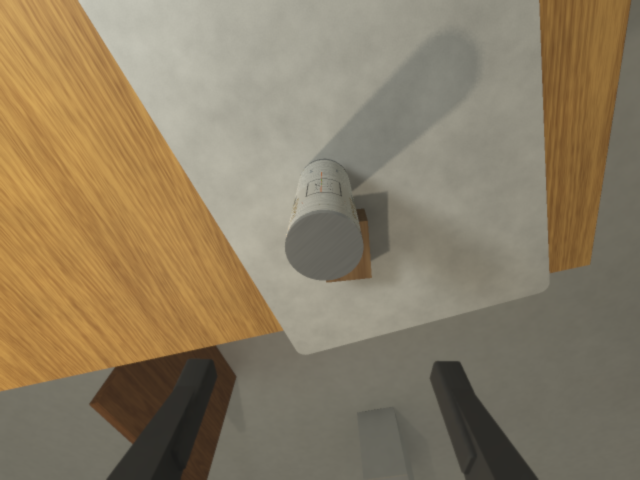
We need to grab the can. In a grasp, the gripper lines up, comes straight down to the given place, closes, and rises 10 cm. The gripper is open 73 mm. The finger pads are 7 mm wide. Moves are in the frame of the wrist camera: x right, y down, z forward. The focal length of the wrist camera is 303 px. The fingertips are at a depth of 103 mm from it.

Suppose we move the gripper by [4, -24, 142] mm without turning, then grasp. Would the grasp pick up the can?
No.
